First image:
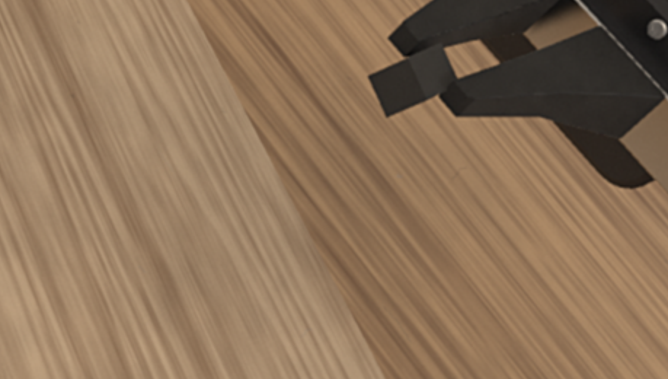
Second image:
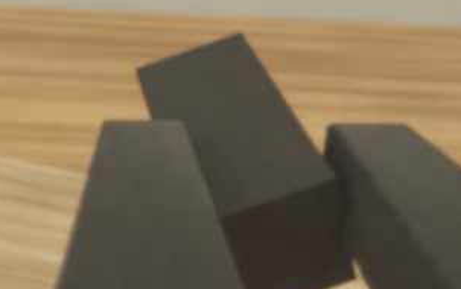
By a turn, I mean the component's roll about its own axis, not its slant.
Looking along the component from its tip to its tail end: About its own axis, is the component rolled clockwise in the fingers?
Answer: yes

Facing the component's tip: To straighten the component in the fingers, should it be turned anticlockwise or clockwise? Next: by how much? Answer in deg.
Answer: anticlockwise, 19°

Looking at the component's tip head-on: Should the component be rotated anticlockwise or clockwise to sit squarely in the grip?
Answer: anticlockwise

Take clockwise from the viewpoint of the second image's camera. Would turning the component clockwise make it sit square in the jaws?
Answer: yes
